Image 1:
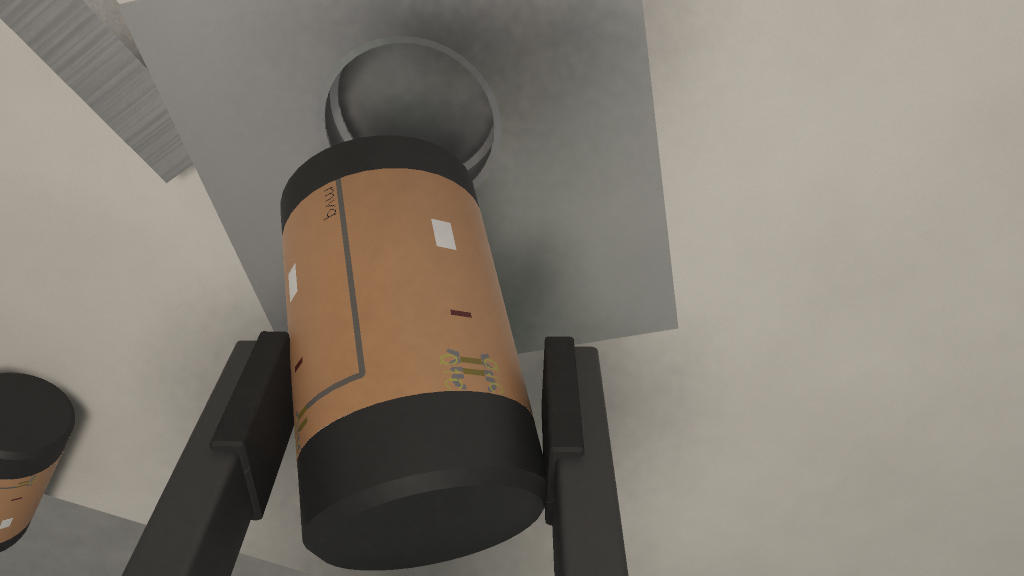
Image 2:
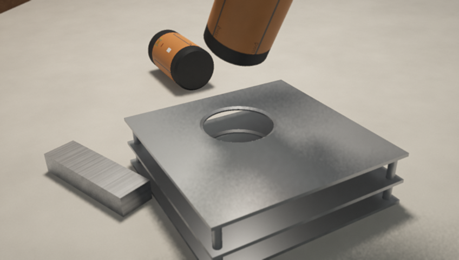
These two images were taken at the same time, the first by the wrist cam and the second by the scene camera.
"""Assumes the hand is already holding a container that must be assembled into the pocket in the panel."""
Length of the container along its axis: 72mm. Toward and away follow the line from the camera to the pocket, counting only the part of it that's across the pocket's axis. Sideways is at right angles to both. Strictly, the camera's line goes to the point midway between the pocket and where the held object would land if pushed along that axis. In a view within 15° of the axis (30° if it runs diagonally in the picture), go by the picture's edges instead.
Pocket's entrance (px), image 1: (409, 129)
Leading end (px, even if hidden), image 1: (379, 199)
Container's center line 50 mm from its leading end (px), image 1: (413, 410)
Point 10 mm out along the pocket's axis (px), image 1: (404, 144)
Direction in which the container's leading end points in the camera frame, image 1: [-0.22, -0.81, 0.55]
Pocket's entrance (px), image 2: (238, 123)
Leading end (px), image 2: (234, 46)
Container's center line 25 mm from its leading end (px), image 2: (248, 11)
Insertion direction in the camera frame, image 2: [0.02, 0.88, 0.48]
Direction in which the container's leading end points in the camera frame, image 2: [-0.30, 0.67, 0.68]
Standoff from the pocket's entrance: 50 mm
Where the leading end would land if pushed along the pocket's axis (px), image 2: (235, 119)
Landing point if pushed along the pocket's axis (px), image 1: (407, 112)
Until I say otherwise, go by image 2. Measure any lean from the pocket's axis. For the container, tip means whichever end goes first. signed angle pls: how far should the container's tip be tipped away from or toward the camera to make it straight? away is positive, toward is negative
-17°
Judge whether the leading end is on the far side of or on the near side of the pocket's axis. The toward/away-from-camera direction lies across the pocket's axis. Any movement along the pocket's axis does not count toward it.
Far side
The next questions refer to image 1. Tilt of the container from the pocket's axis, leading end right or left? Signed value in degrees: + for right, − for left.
-20
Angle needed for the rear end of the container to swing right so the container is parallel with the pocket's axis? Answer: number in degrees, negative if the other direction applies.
-20
